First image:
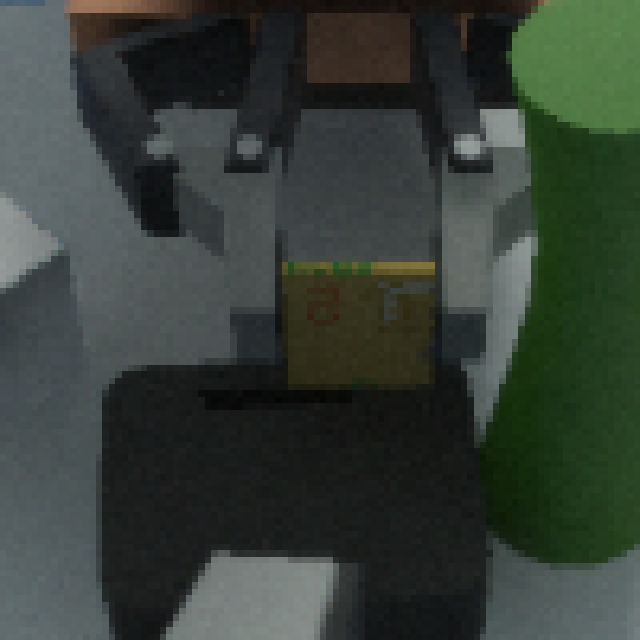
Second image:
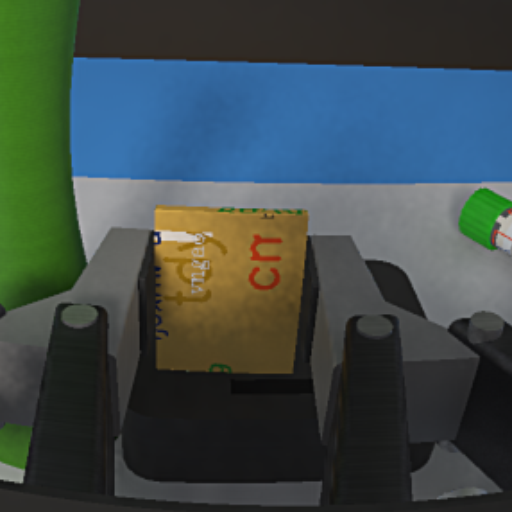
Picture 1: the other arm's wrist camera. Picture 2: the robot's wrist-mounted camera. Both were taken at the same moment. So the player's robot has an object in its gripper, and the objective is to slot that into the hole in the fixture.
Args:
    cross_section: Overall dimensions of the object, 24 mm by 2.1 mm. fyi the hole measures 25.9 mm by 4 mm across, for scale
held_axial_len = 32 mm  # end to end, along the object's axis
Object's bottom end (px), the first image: (359, 381)
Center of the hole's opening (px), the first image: (275, 397)
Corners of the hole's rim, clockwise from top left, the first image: (199, 391), (351, 383), (352, 402), (199, 410)
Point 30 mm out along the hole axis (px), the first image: (267, 281)
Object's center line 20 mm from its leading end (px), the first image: (359, 311)
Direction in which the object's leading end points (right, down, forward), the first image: [-0.02, 0.67, 0.74]
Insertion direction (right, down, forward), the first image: [0.00, 0.73, 0.69]
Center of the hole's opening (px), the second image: (301, 386)
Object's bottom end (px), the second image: (224, 369)
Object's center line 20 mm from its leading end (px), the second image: (229, 275)
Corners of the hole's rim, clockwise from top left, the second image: (230, 379), (367, 376), (372, 390), (231, 394)
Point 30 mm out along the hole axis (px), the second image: (322, 252)
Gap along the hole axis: 0.39 cm
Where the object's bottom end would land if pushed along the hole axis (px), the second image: (223, 384)
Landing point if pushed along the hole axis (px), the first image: (359, 395)
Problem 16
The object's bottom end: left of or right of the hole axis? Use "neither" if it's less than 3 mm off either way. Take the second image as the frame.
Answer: Left
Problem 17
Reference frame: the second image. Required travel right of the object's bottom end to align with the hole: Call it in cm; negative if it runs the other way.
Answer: 1.41
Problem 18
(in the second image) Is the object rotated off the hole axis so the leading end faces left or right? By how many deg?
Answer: 1 deg right
